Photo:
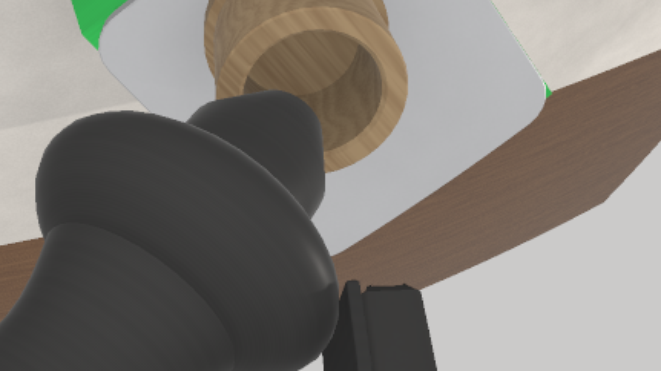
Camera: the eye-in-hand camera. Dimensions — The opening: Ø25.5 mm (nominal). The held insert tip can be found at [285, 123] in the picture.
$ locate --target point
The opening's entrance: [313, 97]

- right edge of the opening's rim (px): [382, 80]
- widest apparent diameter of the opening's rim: 142 px
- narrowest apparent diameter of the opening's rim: 120 px
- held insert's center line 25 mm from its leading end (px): [209, 219]
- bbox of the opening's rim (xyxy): [242, 33, 382, 155]
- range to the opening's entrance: 13.3 cm
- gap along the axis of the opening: 7.0 mm
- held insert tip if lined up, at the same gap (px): [319, 117]
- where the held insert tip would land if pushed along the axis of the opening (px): [281, 103]
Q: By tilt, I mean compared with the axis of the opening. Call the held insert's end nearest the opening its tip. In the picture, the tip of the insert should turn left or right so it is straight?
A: left
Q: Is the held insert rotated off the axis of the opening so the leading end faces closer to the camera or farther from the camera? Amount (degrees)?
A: 1° closer
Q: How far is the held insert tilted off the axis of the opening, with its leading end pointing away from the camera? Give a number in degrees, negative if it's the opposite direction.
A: -1
